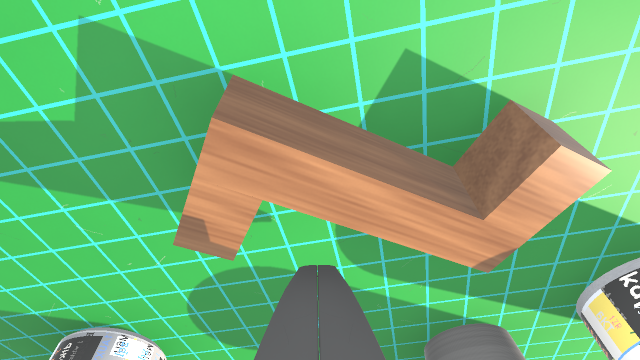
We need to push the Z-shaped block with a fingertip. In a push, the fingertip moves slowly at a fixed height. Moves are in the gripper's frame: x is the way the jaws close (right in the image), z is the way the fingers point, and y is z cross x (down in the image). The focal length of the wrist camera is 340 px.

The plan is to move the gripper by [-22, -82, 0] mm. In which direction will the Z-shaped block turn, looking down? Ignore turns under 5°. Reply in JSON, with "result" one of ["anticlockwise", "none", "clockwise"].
{"result": "clockwise"}

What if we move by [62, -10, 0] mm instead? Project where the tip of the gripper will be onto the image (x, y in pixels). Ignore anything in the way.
[466, 248]

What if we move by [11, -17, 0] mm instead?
[343, 239]

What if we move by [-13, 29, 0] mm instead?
[290, 306]

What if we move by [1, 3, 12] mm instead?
[319, 250]

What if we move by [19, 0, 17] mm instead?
[356, 237]

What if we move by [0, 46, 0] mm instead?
[318, 324]
